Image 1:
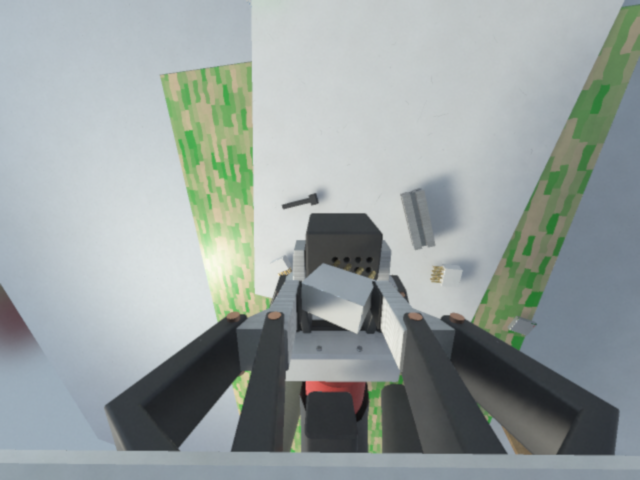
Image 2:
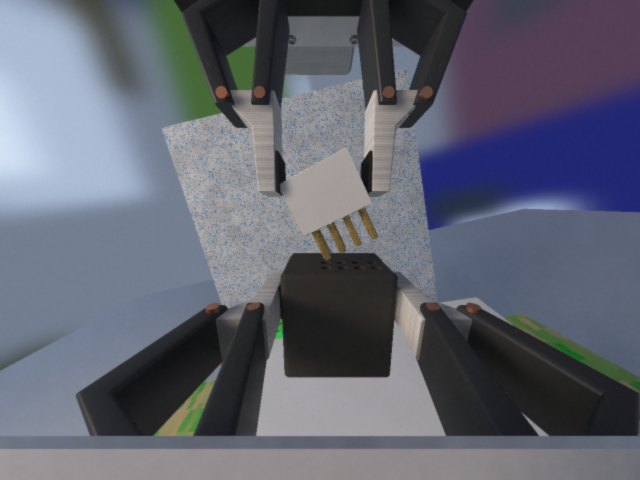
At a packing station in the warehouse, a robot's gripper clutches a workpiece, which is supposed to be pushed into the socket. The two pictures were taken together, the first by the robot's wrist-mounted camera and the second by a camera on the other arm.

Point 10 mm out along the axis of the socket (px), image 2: (350, 245)
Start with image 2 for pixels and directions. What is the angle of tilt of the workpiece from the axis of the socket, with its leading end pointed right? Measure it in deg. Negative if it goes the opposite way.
26
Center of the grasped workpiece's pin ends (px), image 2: (350, 246)
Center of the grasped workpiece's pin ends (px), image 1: (354, 272)
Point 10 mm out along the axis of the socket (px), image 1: (354, 272)
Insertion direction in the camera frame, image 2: [0.00, 0.98, 0.20]
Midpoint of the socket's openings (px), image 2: (350, 265)
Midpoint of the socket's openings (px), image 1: (352, 265)
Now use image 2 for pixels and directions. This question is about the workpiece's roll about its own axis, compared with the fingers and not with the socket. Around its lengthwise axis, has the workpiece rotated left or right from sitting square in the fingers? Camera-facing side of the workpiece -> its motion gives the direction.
Left
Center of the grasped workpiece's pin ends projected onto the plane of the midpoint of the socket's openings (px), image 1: (352, 265)
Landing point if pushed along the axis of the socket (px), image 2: (350, 265)
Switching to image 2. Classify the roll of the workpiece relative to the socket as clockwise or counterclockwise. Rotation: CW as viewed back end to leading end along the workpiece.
Clockwise
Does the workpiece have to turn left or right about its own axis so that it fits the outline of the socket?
Right
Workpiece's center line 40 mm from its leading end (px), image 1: (329, 306)
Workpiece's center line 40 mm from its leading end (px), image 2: (313, 170)
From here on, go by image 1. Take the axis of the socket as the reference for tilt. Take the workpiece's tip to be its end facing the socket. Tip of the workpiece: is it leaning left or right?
Right.
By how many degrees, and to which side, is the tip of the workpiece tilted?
25° to the right
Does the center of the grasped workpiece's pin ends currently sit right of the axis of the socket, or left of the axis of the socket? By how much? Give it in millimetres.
Left, 0.2 mm
